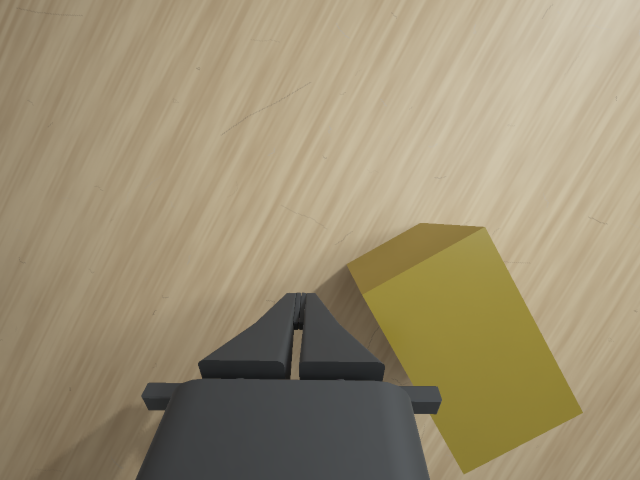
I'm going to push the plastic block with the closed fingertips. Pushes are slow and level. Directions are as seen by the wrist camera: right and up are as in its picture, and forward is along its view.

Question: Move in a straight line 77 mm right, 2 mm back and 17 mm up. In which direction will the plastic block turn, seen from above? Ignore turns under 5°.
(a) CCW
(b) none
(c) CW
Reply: c
